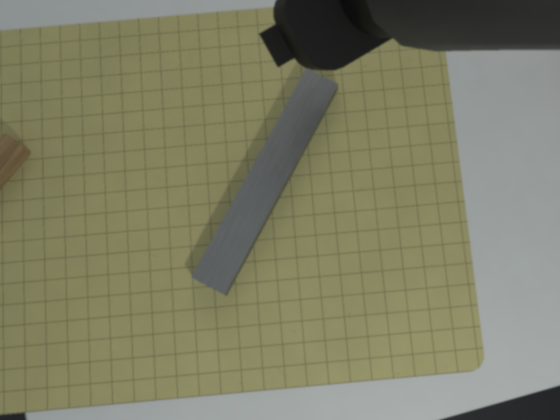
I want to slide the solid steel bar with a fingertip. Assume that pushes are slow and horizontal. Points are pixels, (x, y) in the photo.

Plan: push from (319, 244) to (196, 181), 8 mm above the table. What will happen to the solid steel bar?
It slides, and turns clockwise by about 35° (seen from above).
